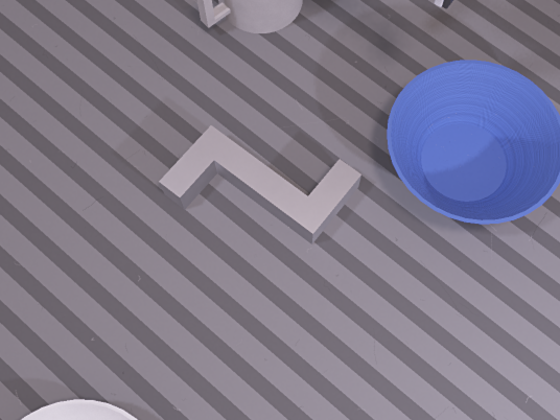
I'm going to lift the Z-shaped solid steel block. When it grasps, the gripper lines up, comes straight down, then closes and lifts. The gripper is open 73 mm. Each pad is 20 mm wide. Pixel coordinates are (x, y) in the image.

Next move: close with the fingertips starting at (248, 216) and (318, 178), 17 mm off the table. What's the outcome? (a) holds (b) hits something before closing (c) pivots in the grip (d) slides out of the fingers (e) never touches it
b
